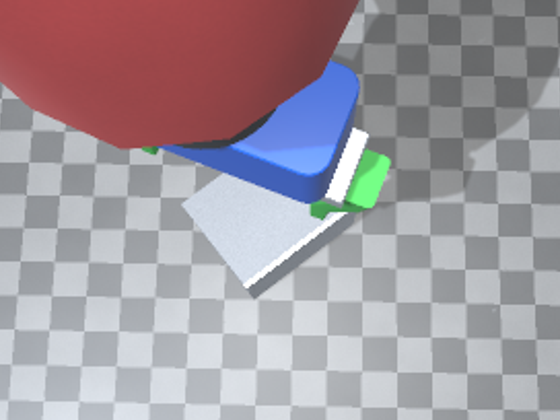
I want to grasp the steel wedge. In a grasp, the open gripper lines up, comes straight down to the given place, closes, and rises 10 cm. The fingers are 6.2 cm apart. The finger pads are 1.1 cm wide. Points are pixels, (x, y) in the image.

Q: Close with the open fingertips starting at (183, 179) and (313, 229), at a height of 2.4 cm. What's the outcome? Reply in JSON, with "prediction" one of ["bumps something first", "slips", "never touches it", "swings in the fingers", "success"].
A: {"prediction": "bumps something first"}
